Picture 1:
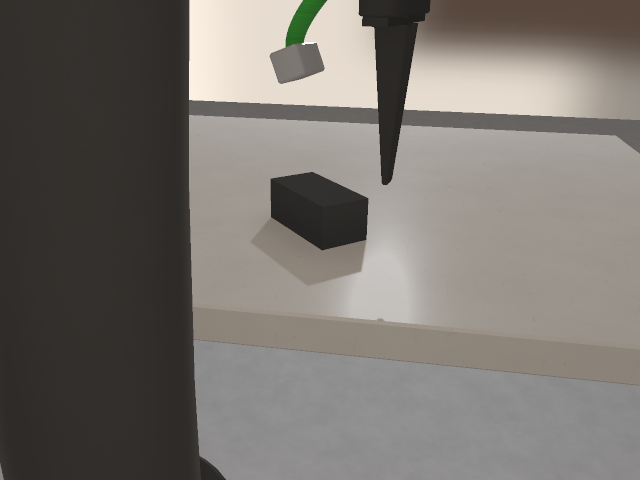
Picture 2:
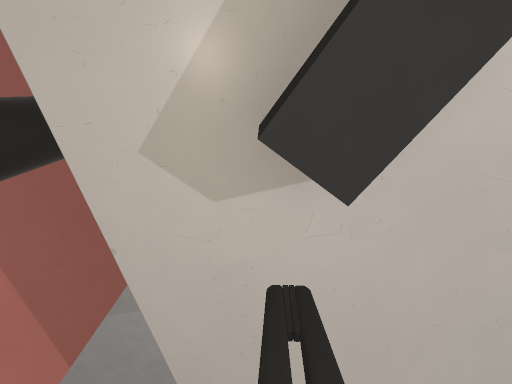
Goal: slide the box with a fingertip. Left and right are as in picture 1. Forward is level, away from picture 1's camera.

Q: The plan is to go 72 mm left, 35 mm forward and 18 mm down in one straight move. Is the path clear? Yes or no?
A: Yes
